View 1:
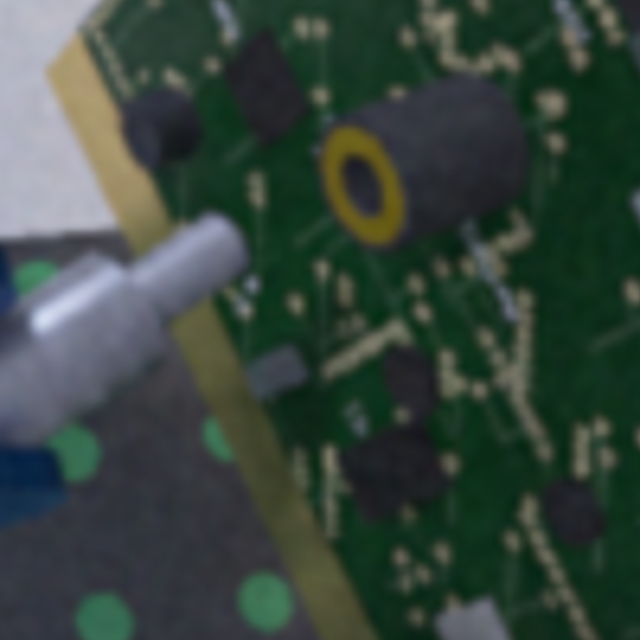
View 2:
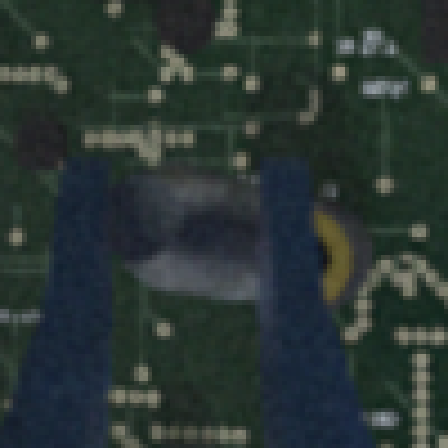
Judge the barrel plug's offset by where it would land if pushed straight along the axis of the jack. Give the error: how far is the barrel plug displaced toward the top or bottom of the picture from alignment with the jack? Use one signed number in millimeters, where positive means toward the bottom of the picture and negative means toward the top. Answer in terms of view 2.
-1.3 mm

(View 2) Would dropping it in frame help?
Yes

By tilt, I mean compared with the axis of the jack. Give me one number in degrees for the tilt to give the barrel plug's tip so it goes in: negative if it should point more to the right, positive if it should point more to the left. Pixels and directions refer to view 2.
+10°

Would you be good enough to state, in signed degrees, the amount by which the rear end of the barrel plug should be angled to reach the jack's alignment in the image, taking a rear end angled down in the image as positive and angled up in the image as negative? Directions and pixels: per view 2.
+6°
